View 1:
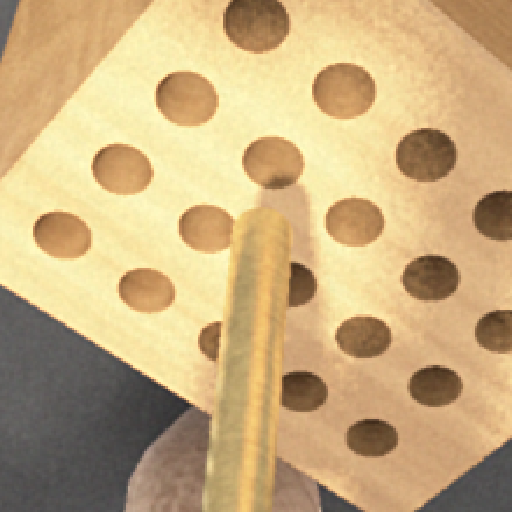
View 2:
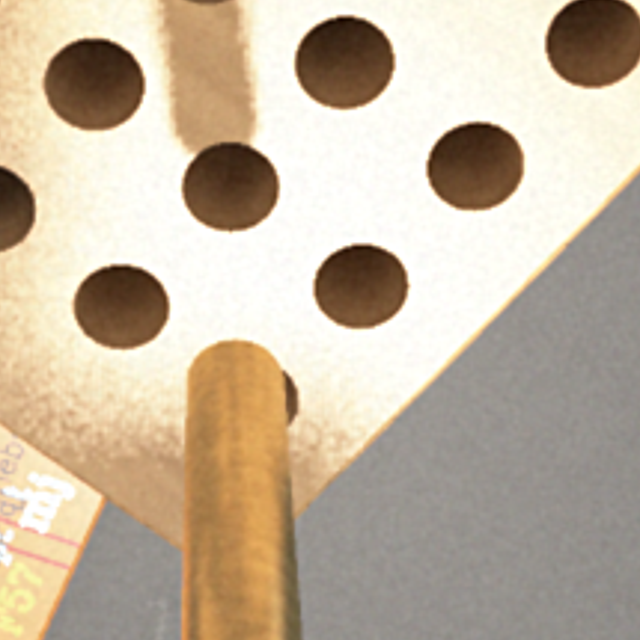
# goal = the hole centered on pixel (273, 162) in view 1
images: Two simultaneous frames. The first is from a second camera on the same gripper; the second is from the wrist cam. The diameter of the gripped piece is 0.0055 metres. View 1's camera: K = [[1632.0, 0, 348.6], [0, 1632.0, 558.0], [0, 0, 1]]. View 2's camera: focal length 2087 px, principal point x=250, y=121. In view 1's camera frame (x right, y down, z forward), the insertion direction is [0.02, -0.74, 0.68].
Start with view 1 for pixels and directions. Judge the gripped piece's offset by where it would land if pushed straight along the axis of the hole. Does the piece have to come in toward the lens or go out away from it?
out
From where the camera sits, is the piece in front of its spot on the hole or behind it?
in front
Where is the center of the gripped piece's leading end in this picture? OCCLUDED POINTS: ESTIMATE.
x=262, y=228
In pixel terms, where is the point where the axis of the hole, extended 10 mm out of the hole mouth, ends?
x=268, y=221
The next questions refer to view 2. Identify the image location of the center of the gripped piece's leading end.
x=234, y=376
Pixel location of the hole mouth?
x=230, y=188
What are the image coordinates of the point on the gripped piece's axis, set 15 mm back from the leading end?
x=238, y=522
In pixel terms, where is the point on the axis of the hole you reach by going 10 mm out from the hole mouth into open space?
x=232, y=256
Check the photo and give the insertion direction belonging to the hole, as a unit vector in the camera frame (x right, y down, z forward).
[-0.02, -0.37, 0.93]
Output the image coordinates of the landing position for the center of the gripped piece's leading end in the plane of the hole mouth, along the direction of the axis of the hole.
x=231, y=248
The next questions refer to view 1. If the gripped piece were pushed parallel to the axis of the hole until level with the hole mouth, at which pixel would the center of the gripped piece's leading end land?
x=272, y=126
